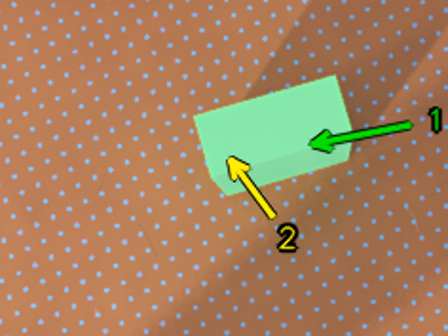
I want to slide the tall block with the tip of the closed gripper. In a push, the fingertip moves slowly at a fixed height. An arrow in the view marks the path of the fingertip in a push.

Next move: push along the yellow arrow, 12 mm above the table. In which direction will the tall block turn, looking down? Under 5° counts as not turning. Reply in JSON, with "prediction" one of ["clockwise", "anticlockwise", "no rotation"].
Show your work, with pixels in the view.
The push goes from (272, 216) to (231, 160).
In the view, it goes mostly up.
The center of mass is at (276, 140). Projected to the push's height, it's at (279, 149).
The push's line passes left of the center of mass.
Pushing up, left of the center of mass, turns it clockwise.
Answer: {"prediction": "clockwise"}
